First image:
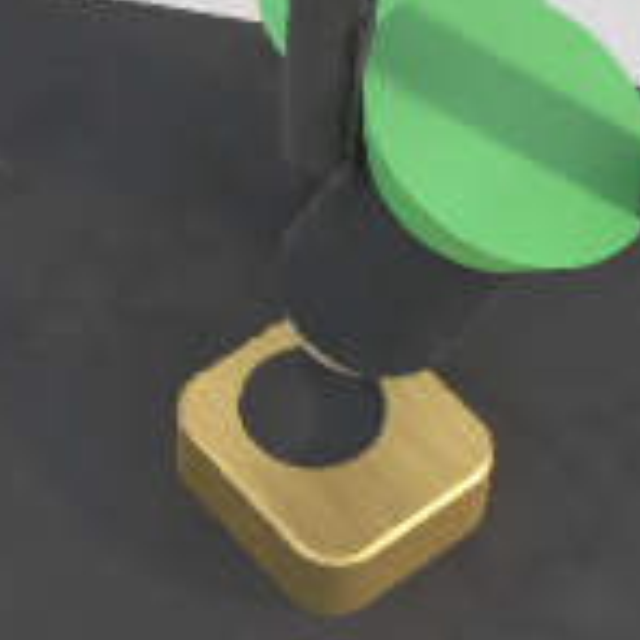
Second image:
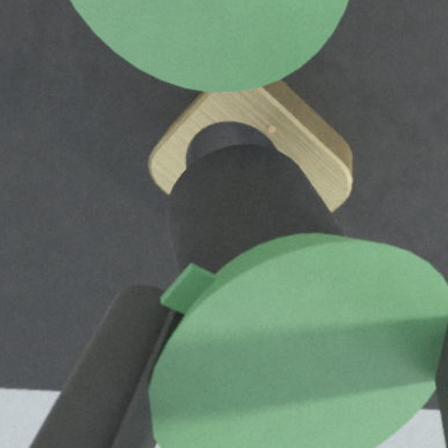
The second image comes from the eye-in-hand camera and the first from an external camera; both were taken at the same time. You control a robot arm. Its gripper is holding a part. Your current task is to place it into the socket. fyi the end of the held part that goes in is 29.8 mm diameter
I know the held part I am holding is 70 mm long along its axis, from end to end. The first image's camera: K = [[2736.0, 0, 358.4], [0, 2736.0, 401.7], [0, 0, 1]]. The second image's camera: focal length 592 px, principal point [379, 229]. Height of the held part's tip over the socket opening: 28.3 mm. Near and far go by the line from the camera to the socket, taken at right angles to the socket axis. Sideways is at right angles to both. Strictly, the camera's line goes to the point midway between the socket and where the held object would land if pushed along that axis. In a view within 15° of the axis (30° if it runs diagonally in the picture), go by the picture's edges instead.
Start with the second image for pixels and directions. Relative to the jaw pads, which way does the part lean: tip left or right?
Left
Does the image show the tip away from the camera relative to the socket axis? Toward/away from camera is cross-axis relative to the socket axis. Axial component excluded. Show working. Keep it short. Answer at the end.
The second image: tip at [235, 196], socket at [234, 166]
The first image: tip at [349, 310], socket at [312, 406]
Let g be the gap along the axis, d the offset away from the second image's camera, and s the offset to the right in the second image
s ≈ 3.5 mm
In the second image it looks 7.4 mm out along the axis: 0.45 g + 0.89 d - 0.02 s = 7.4
In the first image it looks 19.0 mm out along the axis: 0.56 g - 0.74 d - 0.36 s = 19.0
Solving: g = 28.3 mm, d = -5.9 mm
So: No
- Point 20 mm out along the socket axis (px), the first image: [317, 349]
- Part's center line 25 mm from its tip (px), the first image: [404, 247]
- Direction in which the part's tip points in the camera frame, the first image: [-0.41, 0.44, 0.80]
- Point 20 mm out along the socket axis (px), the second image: [222, 195]
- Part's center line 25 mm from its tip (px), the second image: [258, 246]
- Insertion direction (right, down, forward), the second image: [-0.04, -0.51, 0.86]
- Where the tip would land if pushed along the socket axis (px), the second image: [251, 155]
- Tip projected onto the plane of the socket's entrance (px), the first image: [342, 393]
